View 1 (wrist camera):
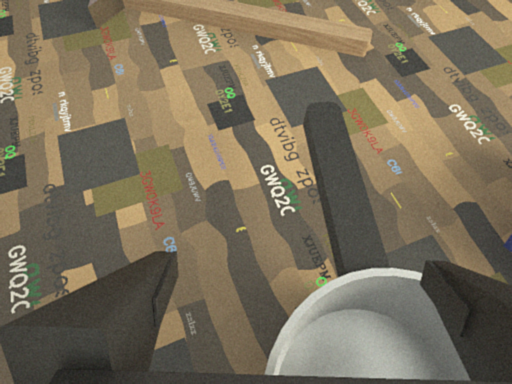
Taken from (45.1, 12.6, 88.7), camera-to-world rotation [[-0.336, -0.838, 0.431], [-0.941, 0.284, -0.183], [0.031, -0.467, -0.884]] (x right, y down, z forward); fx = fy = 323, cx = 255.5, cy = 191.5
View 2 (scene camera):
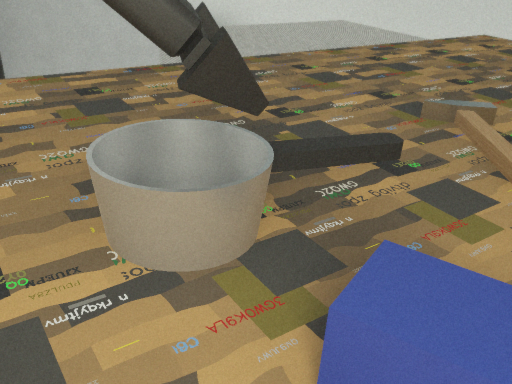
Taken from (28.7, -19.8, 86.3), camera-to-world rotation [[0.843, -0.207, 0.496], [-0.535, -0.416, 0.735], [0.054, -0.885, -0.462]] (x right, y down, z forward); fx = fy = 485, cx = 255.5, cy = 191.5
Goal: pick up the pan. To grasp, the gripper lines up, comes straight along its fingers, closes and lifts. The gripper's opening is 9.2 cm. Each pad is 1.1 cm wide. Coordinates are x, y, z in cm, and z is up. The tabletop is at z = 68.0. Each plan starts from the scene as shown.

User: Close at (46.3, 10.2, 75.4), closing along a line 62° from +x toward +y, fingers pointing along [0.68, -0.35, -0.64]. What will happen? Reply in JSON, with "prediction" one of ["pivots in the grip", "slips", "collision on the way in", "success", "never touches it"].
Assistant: {"prediction": "never touches it"}

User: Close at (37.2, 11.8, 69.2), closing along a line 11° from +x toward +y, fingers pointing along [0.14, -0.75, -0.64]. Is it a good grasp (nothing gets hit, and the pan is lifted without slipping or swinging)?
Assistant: No
